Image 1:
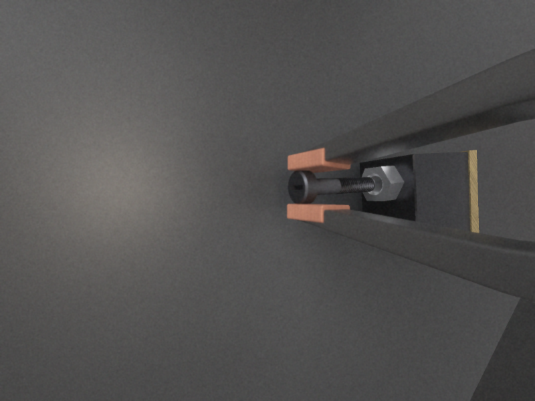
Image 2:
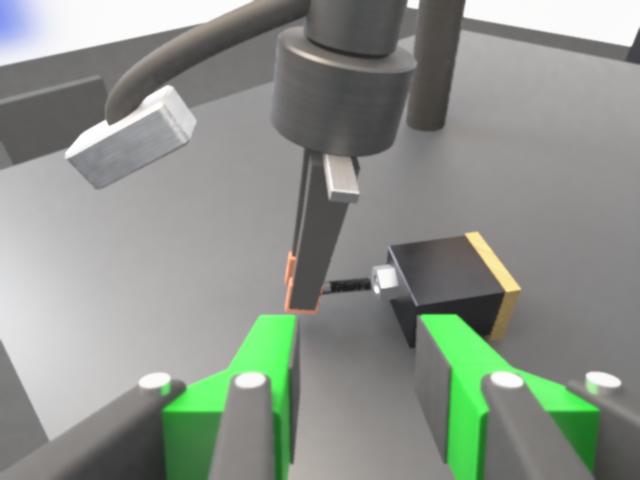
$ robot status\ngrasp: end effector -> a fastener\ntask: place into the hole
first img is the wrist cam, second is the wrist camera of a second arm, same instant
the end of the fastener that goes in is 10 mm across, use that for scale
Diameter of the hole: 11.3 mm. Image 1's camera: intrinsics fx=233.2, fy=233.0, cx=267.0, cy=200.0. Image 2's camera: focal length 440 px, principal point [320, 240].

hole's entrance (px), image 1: [373, 184]
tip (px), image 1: [369, 184]
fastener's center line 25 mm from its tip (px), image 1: [340, 185]
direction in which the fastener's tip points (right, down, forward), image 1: [0.89, -0.06, 0.45]
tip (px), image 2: [370, 283]
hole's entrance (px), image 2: [376, 283]
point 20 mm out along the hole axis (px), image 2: [349, 287]
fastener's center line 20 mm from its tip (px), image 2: [343, 286]
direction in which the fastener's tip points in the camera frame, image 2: [0.99, -0.07, 0.11]
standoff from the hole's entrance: 4.4 mm
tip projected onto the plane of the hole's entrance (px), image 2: [376, 283]
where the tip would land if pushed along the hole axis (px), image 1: [374, 183]
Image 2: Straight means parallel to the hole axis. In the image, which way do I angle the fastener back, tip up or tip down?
Tip up
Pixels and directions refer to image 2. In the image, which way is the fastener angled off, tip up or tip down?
Tip down
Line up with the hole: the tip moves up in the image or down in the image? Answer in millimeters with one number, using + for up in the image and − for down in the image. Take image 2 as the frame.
-0.5
